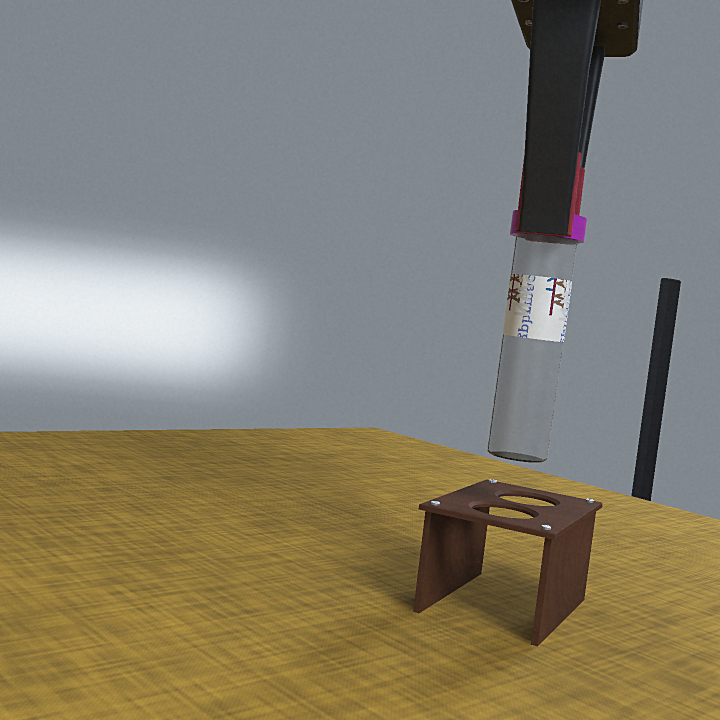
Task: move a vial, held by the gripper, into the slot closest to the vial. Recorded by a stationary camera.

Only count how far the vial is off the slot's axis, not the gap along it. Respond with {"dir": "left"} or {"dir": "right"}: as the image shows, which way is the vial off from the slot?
{"dir": "right"}

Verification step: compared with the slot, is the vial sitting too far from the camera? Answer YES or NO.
YES
